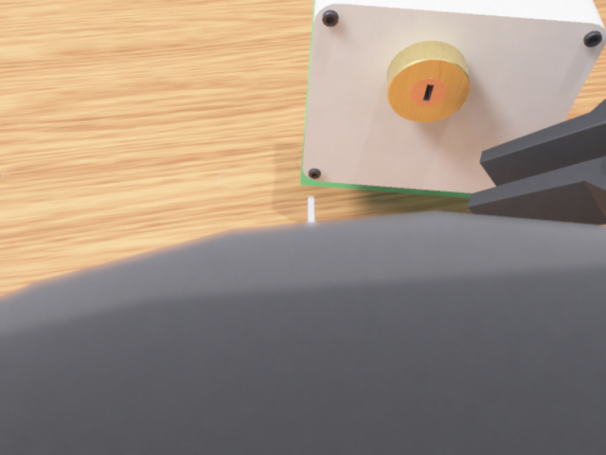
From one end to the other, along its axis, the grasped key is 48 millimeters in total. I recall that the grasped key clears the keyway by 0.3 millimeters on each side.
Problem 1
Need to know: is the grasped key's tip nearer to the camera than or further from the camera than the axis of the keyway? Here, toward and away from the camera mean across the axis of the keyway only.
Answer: Further
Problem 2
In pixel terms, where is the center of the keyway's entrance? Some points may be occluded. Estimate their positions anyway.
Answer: [428, 92]
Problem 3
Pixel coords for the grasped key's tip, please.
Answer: [310, 198]
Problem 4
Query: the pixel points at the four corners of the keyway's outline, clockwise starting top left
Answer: [427, 84], [434, 84], [429, 101], [422, 100]
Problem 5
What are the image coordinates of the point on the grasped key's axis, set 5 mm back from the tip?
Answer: [310, 209]
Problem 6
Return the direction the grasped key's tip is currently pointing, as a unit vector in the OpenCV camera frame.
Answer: [0.00, -0.80, 0.60]
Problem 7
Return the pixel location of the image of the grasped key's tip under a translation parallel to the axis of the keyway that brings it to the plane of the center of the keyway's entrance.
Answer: [315, 120]
